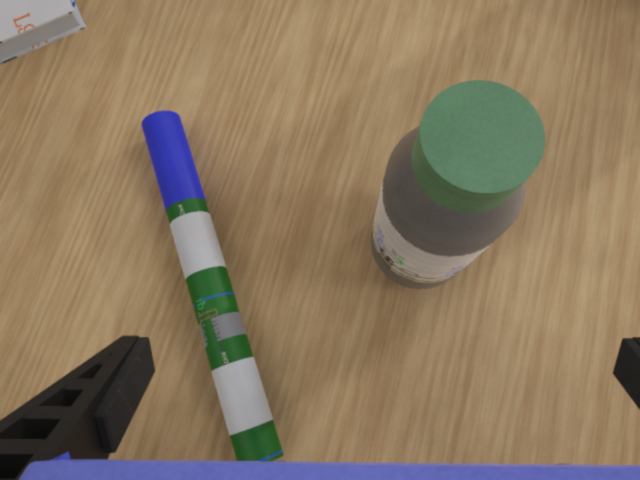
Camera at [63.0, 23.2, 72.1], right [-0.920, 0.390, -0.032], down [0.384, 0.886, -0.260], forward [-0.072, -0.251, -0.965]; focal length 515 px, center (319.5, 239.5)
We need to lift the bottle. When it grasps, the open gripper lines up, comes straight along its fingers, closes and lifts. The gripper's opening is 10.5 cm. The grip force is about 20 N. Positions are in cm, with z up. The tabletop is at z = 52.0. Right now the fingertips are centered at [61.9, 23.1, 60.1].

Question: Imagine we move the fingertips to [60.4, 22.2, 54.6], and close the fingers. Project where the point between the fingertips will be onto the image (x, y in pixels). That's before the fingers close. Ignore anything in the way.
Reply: [397, 321]

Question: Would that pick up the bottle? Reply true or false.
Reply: false

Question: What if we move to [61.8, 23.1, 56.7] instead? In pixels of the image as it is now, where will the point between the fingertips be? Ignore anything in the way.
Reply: [373, 358]

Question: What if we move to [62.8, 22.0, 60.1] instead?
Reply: [325, 328]

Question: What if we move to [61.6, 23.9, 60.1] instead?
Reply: [410, 386]
